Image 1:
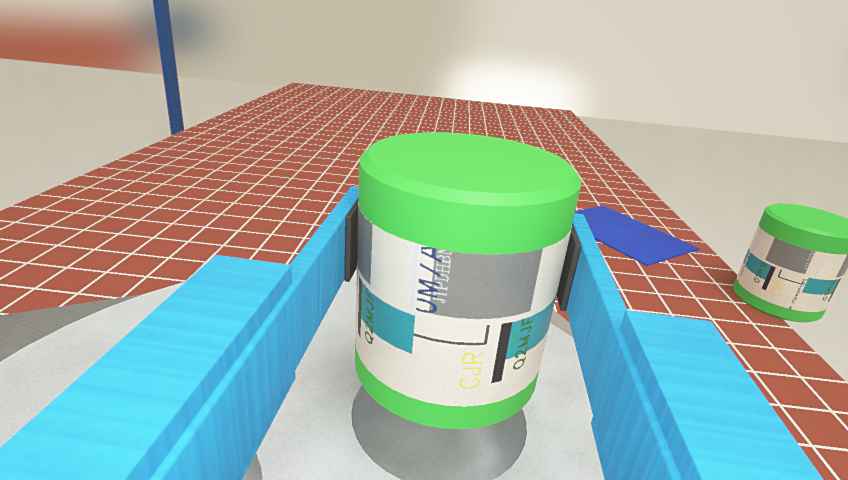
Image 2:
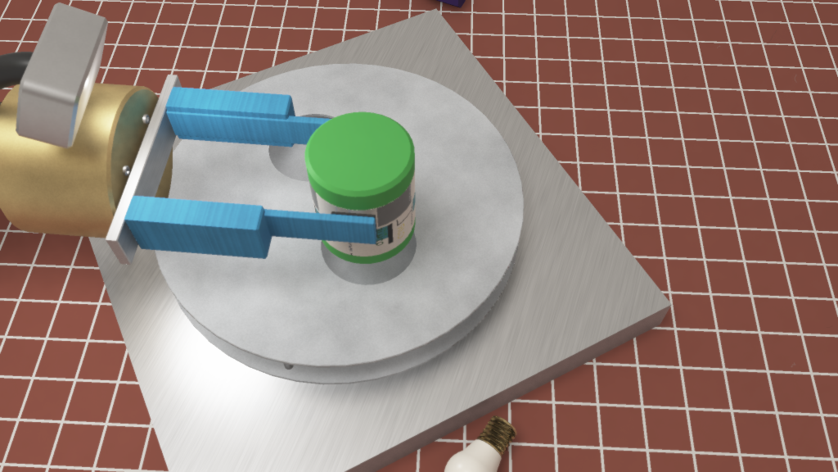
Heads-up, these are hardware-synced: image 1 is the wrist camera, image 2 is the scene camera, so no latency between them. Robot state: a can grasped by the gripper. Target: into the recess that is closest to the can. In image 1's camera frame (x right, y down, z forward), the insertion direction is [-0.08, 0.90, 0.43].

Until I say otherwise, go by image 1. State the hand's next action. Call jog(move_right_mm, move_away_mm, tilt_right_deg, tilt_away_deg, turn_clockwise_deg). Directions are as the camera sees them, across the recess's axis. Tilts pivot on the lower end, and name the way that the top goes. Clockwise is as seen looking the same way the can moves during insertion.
jog(0.1, 0.0, 0, 0, 0)
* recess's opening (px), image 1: (439, 412)
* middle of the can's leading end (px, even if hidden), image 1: (445, 364)
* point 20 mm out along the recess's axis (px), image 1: (445, 362)
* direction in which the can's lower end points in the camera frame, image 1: [-0.08, 0.90, 0.43]
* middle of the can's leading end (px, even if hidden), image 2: (366, 224)
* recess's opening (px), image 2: (368, 243)
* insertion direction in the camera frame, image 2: [0.00, 0.54, 0.84]
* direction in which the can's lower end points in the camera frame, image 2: [0.00, 0.55, 0.84]
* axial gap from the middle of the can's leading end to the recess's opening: 19.1 mm
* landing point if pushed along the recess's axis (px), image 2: (368, 243)
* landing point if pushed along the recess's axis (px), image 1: (439, 412)
